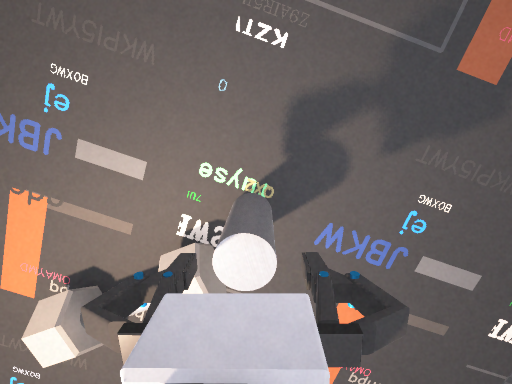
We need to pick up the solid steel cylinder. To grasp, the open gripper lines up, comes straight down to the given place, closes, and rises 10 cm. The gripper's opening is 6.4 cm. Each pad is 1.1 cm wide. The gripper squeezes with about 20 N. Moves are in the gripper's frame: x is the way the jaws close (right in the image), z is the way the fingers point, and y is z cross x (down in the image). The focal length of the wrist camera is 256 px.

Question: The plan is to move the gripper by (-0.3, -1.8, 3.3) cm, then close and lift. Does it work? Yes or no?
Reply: No

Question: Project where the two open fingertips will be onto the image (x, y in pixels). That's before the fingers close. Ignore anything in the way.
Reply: (202, 214) and (291, 214)

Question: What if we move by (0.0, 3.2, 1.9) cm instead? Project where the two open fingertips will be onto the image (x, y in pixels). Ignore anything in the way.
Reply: (206, 287) and (295, 287)

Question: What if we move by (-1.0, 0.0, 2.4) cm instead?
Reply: (191, 243) and (281, 242)
